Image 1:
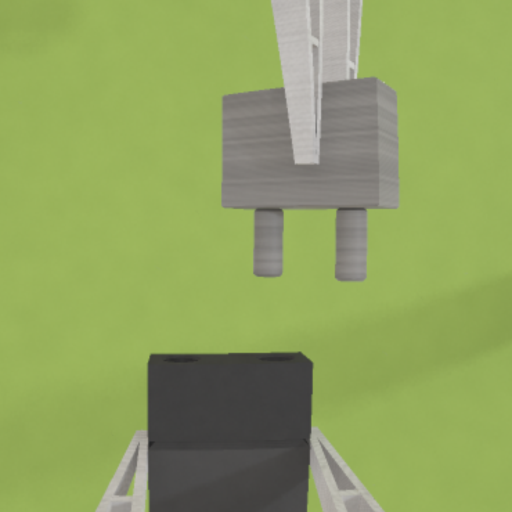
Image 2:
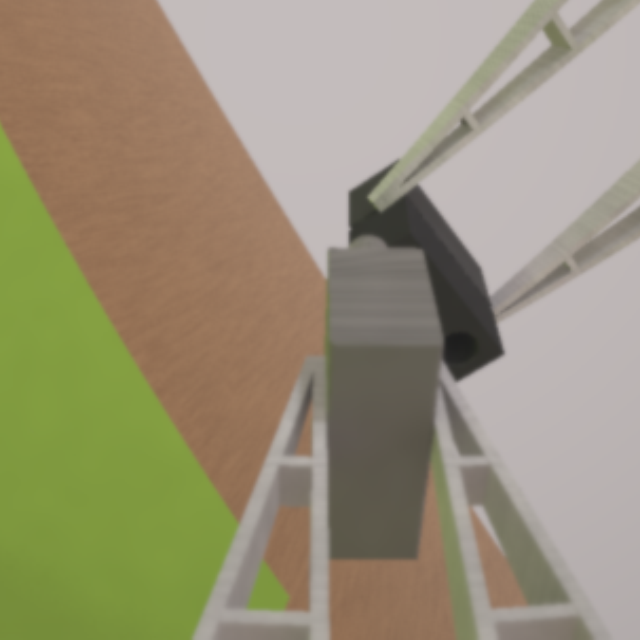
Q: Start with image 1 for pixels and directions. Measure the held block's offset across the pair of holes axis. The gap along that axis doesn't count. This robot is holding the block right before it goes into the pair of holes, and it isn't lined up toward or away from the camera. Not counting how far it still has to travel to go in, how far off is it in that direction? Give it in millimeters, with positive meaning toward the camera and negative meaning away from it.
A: -5.7 mm
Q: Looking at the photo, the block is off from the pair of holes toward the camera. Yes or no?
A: No
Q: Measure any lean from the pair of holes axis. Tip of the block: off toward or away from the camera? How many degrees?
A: Away, 2°
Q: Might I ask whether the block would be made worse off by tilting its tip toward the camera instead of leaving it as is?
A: No
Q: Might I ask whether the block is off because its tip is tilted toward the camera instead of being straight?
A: No
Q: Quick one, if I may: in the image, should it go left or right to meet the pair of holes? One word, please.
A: left
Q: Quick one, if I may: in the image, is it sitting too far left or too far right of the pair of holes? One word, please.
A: right
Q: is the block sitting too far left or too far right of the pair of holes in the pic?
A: too far right
